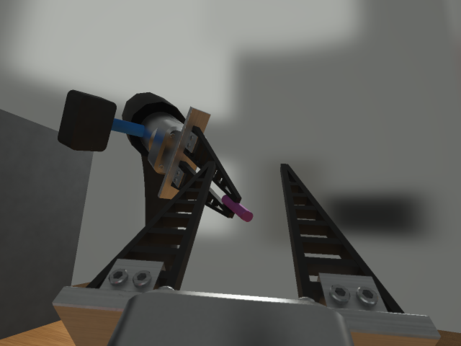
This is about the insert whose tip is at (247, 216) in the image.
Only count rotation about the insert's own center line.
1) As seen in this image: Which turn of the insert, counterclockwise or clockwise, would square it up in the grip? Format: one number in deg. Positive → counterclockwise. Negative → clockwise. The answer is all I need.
18
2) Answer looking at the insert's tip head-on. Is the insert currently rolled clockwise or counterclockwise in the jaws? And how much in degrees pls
clockwise, 18°
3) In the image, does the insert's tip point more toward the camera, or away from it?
toward
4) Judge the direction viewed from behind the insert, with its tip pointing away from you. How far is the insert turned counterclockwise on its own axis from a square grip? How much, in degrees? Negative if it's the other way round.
18
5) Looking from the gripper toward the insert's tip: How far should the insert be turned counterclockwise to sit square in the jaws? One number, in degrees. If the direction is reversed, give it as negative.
-18
